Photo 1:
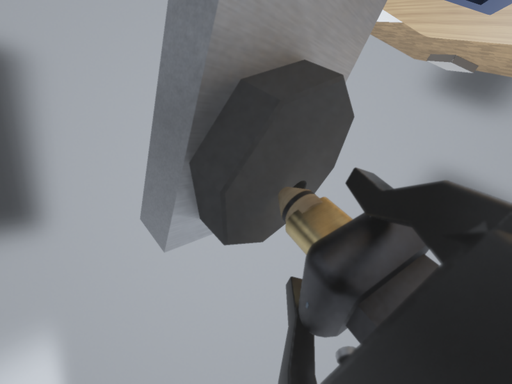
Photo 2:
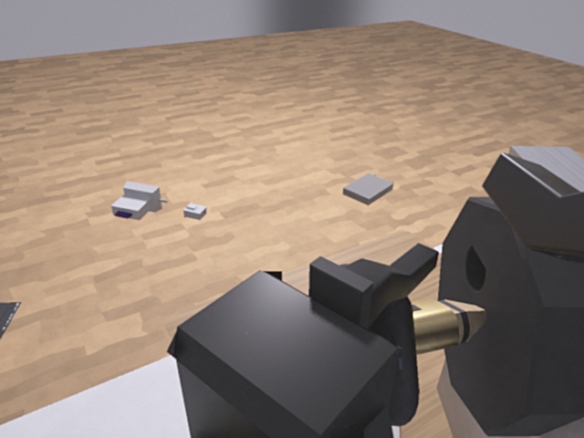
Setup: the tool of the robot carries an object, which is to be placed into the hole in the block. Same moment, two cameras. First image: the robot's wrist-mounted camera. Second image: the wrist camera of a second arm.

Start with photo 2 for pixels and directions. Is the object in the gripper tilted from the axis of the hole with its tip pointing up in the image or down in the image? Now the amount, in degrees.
10° up
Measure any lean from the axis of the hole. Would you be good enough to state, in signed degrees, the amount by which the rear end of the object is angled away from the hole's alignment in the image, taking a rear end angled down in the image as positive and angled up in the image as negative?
+10°
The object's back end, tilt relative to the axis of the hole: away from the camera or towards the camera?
Towards
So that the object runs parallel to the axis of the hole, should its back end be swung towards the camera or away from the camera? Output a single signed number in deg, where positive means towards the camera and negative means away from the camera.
-9
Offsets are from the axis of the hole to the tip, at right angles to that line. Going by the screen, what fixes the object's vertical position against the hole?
Bring it higher
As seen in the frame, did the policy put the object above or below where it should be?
Below
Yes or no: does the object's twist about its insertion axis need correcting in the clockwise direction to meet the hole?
Yes
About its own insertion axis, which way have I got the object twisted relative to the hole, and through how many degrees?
Counterclockwise, through 26 degrees.
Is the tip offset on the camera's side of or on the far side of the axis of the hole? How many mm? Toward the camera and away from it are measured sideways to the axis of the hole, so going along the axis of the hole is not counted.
10.4 mm to the camera's side
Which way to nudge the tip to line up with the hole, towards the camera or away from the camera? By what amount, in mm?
10.4 mm away
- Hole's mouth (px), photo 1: [294, 195]
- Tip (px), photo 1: [284, 193]
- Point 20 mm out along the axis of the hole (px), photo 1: [320, 214]
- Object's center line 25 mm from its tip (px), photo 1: [315, 223]
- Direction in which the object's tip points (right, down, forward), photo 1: [-0.51, -0.57, 0.64]
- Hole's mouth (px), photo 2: [475, 267]
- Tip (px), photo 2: [480, 313]
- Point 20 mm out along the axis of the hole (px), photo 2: [432, 267]
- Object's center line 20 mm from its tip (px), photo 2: [439, 321]
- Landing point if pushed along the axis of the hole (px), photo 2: [487, 313]
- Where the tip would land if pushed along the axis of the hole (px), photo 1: [280, 190]
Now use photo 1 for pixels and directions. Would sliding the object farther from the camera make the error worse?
No
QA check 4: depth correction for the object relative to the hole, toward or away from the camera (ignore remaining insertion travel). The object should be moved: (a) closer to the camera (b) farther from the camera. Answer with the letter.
b
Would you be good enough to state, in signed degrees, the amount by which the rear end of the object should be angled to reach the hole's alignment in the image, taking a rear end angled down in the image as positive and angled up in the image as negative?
-5°
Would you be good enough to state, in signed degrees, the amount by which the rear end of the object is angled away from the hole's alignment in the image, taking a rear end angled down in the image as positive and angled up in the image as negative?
+5°
